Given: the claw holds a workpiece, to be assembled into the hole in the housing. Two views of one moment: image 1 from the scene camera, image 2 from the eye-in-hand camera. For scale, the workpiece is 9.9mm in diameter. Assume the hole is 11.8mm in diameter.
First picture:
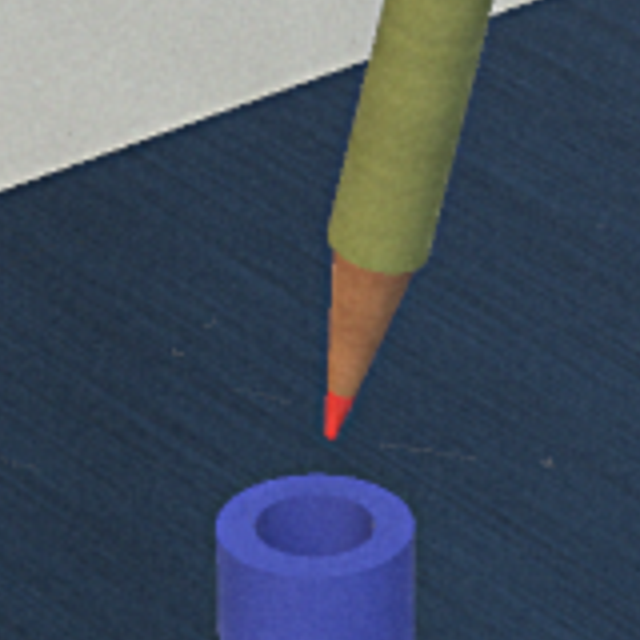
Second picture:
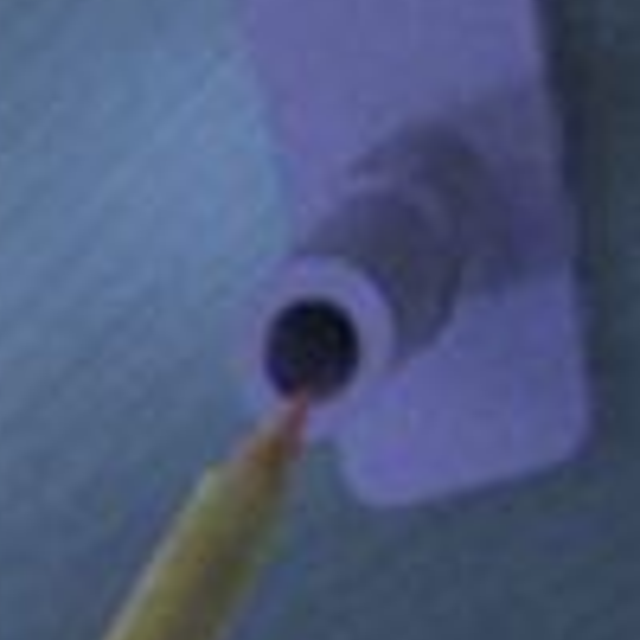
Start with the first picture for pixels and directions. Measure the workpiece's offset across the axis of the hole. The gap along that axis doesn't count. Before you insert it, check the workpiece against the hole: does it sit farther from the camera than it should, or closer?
Farther
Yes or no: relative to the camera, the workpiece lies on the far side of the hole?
Yes
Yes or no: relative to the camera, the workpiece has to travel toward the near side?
Yes
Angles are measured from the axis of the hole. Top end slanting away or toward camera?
toward
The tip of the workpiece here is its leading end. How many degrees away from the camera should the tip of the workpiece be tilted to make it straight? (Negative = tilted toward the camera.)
-4°
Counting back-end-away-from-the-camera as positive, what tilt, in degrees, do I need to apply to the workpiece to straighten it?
4 degrees
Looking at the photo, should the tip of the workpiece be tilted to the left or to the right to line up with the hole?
To the right.
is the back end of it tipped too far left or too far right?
right
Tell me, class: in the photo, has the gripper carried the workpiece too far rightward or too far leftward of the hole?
It has carried it too far rightward.
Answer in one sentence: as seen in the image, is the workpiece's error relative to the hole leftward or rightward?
Its error is rightward.
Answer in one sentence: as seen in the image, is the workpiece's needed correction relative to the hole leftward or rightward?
Its needed correction is leftward.
